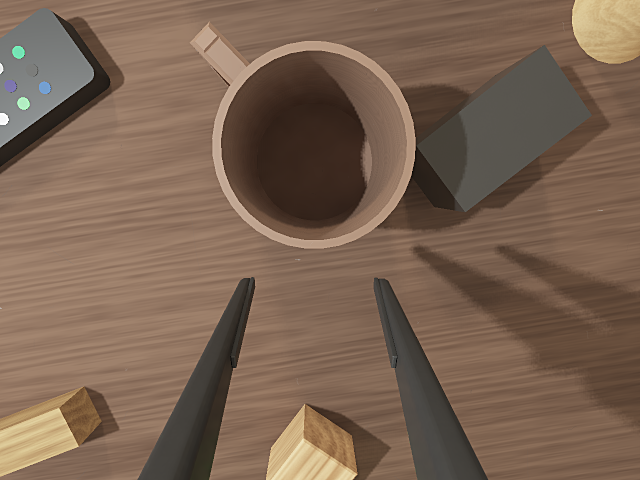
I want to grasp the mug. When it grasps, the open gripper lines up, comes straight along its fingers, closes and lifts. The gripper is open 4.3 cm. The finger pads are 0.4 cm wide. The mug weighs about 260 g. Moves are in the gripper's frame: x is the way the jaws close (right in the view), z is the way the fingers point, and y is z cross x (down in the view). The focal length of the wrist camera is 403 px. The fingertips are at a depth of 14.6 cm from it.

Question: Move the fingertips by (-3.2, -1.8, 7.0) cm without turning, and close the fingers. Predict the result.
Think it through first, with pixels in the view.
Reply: Open fingertips: (206, 171) and (293, 172)
Their height above the table: 6.6 cm
Way in: clear.
The fingers overlap it by 4.1 cm from their tips.
Width at the pads: 1.3 cm
Once gripped, the pads press on it about 10° from head-on.
Weight: about 260 g
Center of mass: (306, 150)
The pads can hold that.
Answer: It's held firmly, and lifts cleanly.
